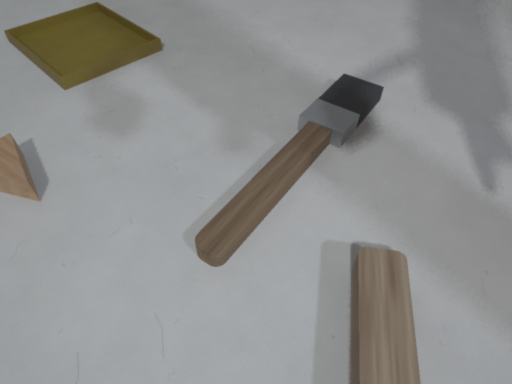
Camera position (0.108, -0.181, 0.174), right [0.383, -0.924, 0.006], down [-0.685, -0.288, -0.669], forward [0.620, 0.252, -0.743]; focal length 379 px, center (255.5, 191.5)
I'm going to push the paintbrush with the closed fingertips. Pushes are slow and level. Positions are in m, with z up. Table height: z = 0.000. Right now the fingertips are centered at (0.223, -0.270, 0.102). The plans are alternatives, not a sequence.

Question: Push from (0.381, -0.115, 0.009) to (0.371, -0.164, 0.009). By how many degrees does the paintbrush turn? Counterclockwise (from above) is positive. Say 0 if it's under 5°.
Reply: -15

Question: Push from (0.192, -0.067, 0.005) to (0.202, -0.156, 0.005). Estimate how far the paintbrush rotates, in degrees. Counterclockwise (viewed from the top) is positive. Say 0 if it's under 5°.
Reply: 18

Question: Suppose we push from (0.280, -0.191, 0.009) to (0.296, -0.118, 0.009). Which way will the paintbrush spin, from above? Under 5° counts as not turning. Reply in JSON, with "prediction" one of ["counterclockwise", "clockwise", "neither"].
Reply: {"prediction": "clockwise"}

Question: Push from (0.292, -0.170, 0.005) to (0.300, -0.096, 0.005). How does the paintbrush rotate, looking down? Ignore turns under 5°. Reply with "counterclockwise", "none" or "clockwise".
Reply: clockwise
